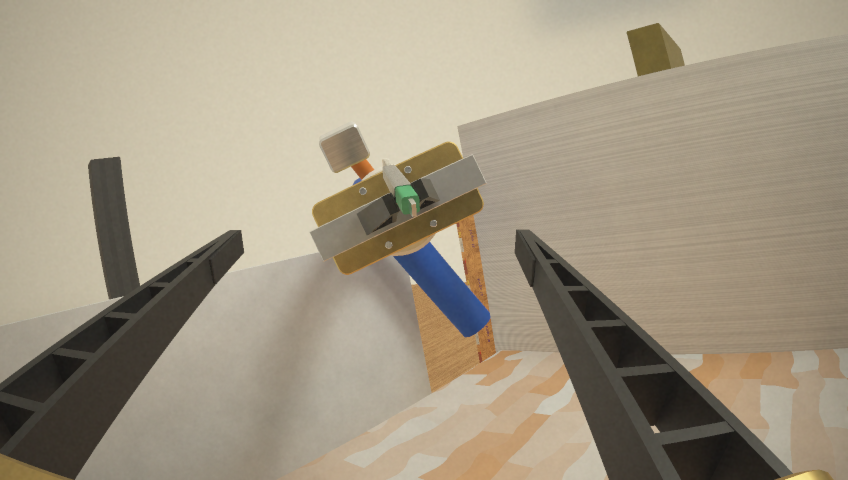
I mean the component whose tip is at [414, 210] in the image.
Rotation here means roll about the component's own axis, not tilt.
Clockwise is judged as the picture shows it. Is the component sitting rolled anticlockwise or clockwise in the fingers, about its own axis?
Clockwise
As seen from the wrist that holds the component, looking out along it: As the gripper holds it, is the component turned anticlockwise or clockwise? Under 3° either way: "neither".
Anticlockwise
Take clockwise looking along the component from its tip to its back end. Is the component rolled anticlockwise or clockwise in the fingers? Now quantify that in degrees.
18.3° clockwise
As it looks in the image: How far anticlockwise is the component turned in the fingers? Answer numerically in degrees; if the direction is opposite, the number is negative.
-18.3
